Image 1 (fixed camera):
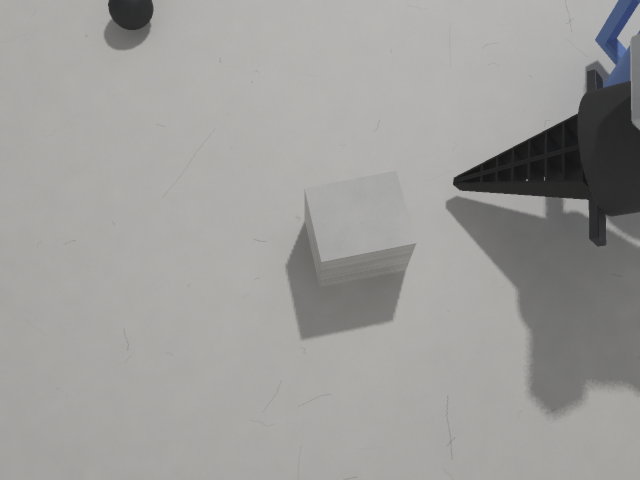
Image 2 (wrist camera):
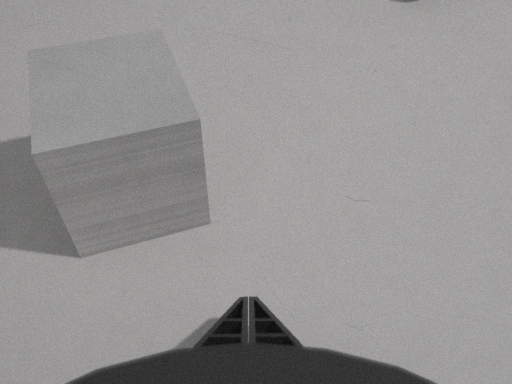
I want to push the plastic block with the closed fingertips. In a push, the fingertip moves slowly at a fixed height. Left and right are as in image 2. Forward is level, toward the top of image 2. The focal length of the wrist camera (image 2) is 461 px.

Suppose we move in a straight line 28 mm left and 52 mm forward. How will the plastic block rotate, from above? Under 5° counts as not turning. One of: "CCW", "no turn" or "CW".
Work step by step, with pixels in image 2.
The push goes from (248, 311) to (179, 193).
In image 2, it goes mostly up.
The center of mass is at (122, 140). Projected to the push's height, it's at (129, 165).
The push's line passes right of the center of mass.
Pushing up, right of the center of mass, turns it counterclockwise.
Answer: CCW
